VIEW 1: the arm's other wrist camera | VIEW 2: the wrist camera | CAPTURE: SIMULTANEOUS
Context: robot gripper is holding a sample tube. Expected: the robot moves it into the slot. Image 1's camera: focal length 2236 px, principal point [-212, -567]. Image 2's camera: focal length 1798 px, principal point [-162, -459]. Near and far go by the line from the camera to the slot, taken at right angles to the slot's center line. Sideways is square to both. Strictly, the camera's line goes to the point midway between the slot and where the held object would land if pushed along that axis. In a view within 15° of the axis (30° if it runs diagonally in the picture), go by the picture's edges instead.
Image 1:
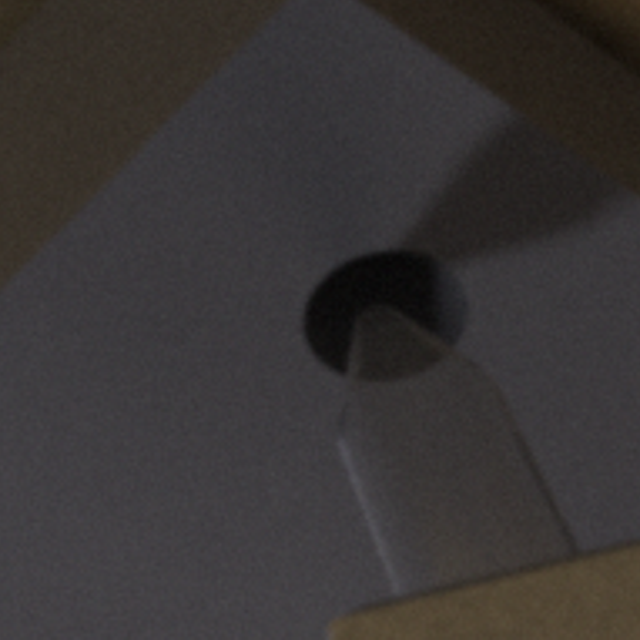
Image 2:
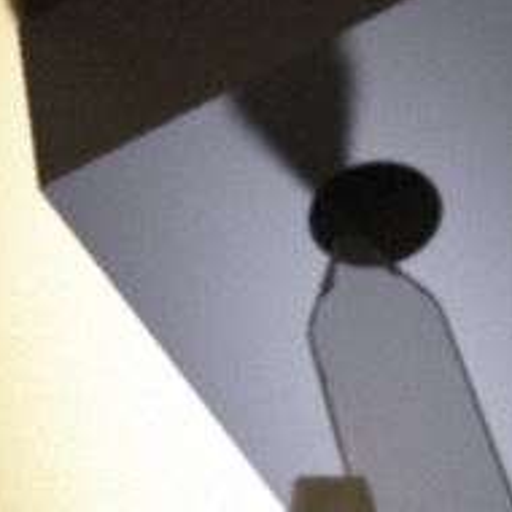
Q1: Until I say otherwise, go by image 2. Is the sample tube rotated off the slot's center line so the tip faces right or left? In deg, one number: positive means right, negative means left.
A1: 1
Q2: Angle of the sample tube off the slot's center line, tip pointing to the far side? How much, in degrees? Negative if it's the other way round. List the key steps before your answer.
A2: Tip at [349, 247]
20 mm back along its center line: [414, 445]
If it were straight, that would be at [423, 457]
The difference has a component of 13.9 px to the near side
At about 11.11 px/mm, that's 13.9 / 11.11 = 1.3 mm
Its tail end leans asin(1.3 / 20) = 4° that way, so its tip points to the far side
Final answer: 4
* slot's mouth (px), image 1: [385, 316]
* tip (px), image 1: [375, 320]
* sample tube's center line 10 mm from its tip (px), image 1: [426, 435]
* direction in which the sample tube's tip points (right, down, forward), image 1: [-0.05, -0.30, 0.95]
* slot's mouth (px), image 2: [375, 215]
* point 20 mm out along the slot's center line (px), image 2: [451, 416]
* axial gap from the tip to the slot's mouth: 2.8 mm
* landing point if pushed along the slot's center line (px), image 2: [340, 222]
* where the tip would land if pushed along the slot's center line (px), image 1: [364, 289]
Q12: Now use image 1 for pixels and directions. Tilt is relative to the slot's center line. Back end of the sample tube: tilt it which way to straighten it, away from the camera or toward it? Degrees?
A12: Away from the camera, 2°
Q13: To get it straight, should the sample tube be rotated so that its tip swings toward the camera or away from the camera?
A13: Toward the camera
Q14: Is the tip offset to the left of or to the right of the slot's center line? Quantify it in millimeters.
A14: 0.7 mm left
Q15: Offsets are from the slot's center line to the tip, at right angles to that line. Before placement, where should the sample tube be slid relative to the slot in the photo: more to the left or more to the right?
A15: It should be slid more to the right.
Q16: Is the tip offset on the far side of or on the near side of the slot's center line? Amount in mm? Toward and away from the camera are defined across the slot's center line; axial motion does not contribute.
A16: 2.7 mm to the near side
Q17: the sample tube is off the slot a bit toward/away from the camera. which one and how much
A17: toward, 2.7 mm
